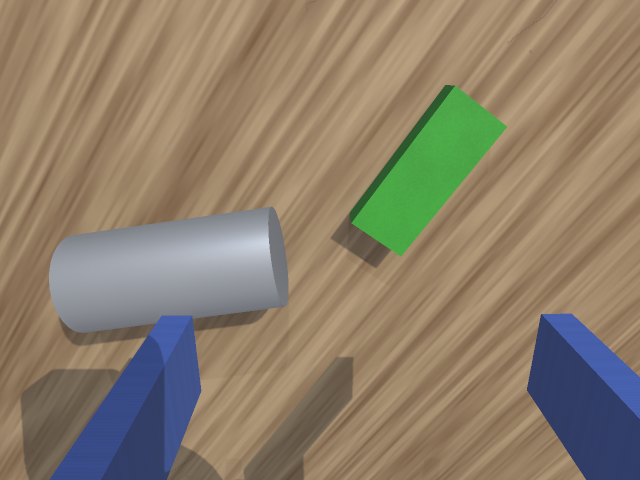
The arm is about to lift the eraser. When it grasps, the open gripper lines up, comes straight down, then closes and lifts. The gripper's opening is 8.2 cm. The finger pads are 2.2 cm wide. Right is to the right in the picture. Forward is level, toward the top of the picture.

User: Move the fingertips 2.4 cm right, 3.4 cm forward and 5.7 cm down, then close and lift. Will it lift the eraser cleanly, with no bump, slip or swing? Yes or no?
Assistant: No

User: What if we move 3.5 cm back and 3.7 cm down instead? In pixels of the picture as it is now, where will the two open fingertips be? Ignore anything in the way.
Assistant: (235, 375) and (467, 374)

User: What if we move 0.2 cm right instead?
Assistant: (207, 351) and (540, 350)
